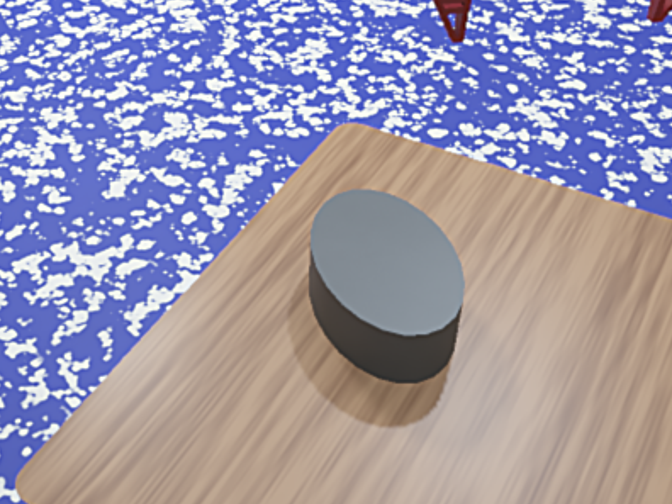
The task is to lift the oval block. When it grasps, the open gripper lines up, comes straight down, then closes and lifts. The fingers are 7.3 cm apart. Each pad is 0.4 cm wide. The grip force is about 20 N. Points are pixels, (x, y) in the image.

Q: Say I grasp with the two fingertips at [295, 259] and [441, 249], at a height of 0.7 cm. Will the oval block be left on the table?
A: No.
